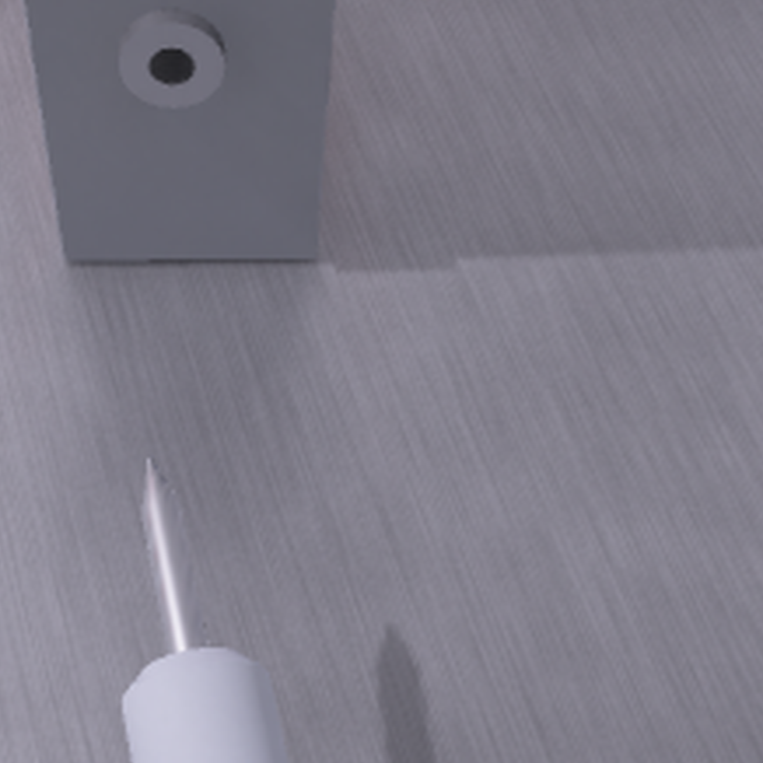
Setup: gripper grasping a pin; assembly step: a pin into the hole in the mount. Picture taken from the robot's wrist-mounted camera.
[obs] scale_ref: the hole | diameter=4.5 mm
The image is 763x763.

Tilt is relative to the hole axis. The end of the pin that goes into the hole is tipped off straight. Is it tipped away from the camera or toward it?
toward
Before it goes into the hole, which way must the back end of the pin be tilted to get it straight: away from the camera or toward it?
The back end must be tilted 7° toward the camera.
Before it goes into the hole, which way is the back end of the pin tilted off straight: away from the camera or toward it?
The back end is tilted 7° away from the camera.
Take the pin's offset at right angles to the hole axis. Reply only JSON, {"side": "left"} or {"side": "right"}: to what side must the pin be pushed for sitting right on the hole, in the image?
{"side": "right"}
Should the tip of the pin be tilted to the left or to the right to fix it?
The tip should be tilted to the right.
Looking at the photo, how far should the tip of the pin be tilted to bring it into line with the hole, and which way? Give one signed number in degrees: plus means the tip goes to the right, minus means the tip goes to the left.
11°
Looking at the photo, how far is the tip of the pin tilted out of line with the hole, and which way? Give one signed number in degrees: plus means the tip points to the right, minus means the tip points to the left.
-11°
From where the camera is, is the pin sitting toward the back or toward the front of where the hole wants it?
back
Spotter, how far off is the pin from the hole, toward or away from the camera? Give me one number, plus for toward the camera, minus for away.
-2.1 mm
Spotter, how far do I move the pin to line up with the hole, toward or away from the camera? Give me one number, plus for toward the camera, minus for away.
+2.1 mm
